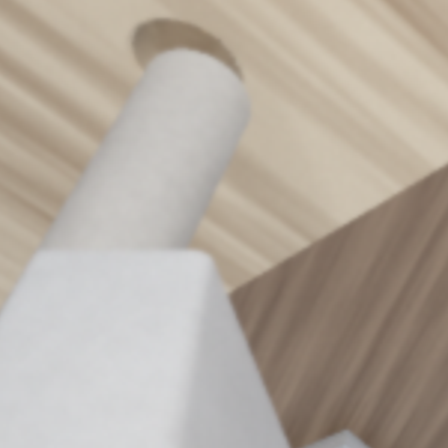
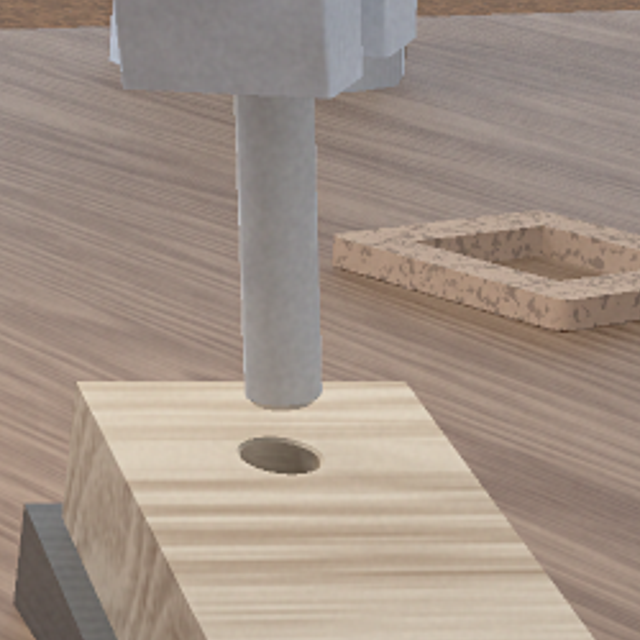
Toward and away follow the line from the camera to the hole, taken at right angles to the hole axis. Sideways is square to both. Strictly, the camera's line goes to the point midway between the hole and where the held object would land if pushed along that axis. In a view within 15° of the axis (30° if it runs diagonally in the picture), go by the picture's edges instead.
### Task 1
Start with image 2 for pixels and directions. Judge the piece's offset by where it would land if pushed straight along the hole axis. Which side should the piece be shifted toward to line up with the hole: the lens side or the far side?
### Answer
the lens side
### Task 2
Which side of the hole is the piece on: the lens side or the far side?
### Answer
the far side
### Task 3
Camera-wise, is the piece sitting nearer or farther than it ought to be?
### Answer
farther
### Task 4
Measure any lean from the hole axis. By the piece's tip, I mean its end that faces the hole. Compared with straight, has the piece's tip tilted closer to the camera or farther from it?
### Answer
Closer to the camera.
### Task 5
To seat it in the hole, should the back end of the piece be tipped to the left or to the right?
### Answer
right
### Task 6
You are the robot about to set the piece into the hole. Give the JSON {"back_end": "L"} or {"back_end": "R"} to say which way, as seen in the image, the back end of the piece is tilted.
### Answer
{"back_end": "L"}
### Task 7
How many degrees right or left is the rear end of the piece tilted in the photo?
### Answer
9° left.
